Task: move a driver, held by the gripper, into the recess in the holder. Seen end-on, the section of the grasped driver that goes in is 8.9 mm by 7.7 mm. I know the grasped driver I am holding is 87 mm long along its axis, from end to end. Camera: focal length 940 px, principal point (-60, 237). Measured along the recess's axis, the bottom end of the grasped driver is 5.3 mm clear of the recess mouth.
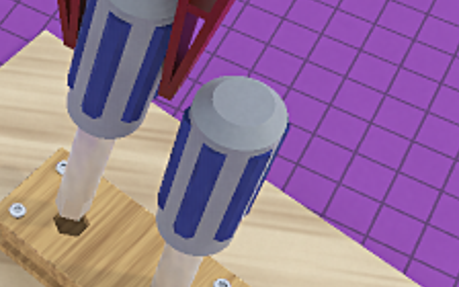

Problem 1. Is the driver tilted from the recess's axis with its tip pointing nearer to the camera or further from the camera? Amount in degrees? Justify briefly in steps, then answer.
If it were straight, the driver would be seen about 32° from end-on
It's seen about 30° from end-on
Its top leans 32 - 30 = 2° nearer to the camera, so its tip points further from the camera
=> 2° further
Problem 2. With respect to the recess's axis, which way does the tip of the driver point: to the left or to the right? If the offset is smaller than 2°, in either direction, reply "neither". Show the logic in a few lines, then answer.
Tip at (71, 206)
50 mm back along its center line: (110, 93)
If it were straight, that would be at (93, 79)
The difference has a component of 18.4 px to the right
At about 4.87 px/mm, that's 18.4 / 4.87 = 3.8 mm
Its top leans asin(3.8 / 50) = 4° that way, so its tip points to the left
=> left
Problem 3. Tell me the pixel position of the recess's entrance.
(71, 221)
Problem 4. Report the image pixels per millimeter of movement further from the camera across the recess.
3.3
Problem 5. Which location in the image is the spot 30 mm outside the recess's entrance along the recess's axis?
(83, 154)
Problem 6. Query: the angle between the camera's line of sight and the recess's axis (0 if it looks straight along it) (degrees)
32
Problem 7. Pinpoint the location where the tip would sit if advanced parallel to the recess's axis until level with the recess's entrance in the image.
(69, 217)
